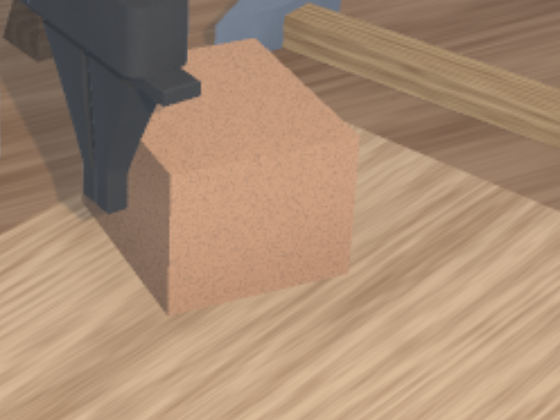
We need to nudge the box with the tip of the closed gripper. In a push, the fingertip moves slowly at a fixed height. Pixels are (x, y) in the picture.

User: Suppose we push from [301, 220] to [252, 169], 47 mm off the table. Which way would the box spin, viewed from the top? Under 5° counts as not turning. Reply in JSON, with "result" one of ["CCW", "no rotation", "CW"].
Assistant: {"result": "no rotation"}
